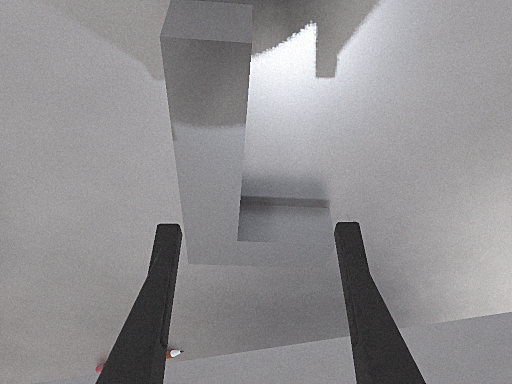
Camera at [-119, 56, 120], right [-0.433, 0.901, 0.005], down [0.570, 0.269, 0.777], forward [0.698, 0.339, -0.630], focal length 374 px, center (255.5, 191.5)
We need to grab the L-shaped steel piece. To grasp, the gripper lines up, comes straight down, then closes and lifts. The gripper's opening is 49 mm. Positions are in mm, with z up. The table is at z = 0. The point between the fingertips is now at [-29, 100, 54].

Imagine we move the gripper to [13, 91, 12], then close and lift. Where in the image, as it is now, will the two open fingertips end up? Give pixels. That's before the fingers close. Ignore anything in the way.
[145, 194] and [252, 193]

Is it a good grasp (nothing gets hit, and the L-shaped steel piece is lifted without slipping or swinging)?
Yes

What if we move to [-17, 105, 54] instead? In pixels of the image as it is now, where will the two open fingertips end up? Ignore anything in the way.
[183, 249] and [325, 248]

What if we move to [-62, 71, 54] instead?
[102, 127] and [314, 125]

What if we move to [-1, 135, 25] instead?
[245, 224] and [354, 223]

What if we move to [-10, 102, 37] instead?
[176, 217] and [303, 216]
